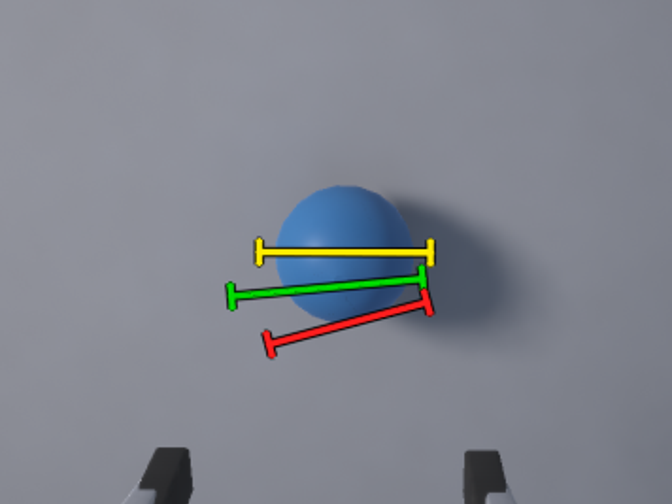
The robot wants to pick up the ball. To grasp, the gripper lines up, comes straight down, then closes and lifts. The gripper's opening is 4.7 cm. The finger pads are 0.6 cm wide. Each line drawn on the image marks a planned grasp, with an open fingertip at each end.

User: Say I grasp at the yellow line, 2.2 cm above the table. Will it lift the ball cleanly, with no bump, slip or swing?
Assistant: Yes
